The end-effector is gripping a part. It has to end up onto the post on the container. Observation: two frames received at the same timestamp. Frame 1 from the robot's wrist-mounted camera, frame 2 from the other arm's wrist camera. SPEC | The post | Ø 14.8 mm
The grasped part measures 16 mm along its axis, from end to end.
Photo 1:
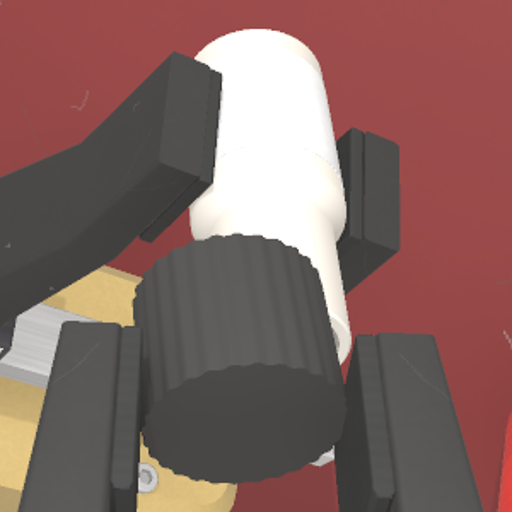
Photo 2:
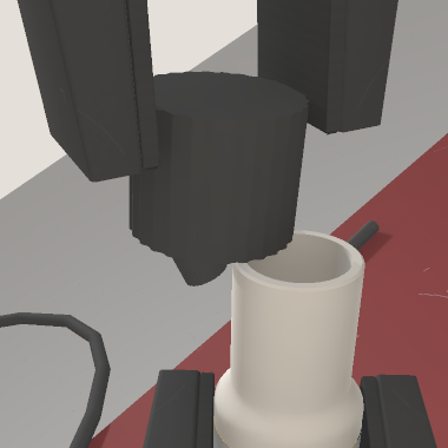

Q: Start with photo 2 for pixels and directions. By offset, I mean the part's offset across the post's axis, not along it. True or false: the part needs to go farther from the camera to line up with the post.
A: False
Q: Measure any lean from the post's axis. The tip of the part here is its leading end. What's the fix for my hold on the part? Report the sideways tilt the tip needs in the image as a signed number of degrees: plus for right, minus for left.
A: 3°
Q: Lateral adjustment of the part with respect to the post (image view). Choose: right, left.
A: Right
